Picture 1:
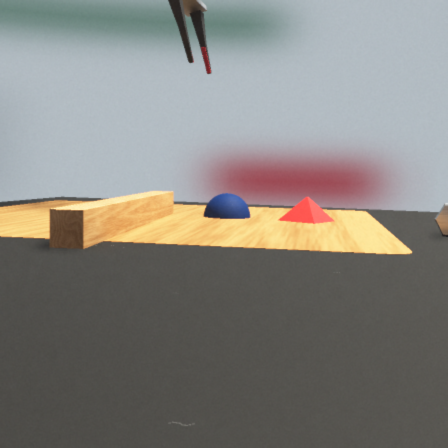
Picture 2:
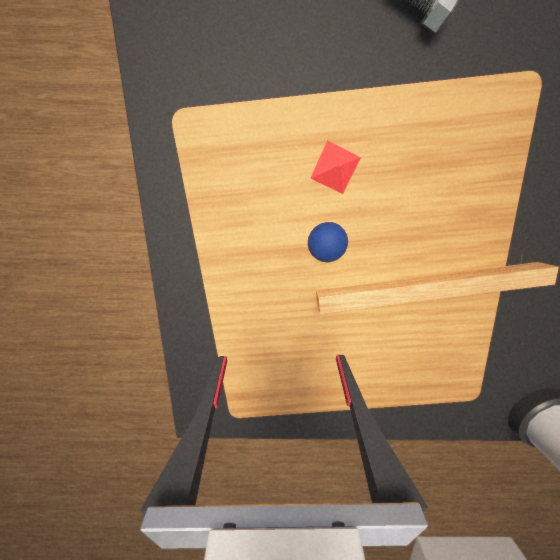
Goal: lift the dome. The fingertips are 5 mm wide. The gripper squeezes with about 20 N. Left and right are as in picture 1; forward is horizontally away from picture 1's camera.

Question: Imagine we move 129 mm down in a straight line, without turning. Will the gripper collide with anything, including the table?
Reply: No.
